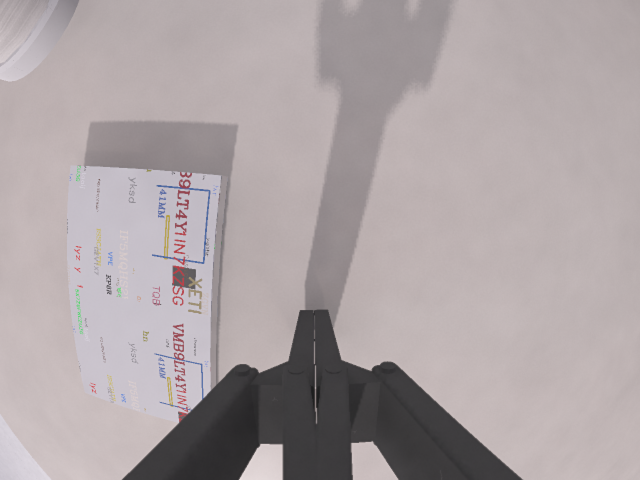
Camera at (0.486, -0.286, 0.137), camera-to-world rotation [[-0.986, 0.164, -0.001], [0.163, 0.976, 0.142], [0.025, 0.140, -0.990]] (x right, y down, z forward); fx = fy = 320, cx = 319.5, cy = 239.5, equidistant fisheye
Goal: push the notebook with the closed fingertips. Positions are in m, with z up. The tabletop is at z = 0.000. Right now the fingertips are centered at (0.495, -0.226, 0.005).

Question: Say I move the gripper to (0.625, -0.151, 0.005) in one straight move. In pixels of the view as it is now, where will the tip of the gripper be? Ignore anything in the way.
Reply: (135, 451)

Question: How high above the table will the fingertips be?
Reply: 0.005 m

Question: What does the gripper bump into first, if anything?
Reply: The notebook

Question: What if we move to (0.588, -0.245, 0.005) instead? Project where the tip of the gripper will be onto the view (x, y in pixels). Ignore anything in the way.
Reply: (126, 316)
